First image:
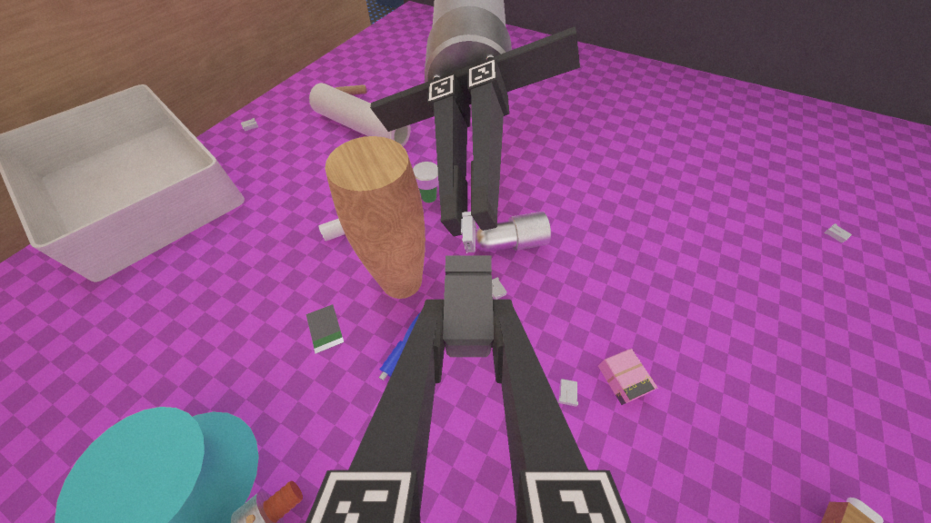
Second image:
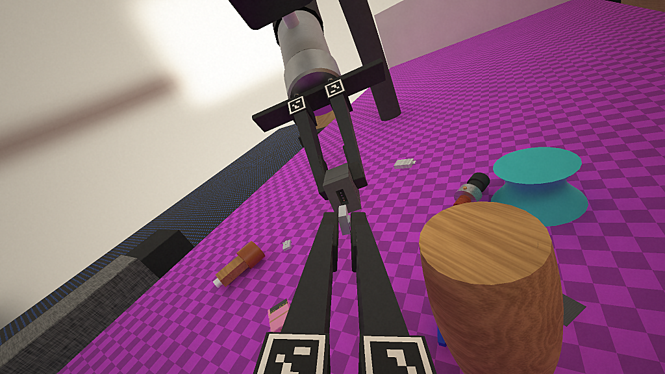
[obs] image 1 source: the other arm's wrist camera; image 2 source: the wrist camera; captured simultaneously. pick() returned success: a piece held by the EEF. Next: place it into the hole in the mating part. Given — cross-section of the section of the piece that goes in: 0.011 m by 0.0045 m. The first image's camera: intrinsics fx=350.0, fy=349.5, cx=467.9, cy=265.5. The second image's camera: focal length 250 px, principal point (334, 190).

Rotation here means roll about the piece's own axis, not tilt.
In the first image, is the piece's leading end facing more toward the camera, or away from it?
Toward

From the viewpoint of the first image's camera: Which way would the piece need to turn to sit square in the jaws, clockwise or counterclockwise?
Counterclockwise

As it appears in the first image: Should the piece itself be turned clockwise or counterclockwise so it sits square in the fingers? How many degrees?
Counterclockwise, 13°
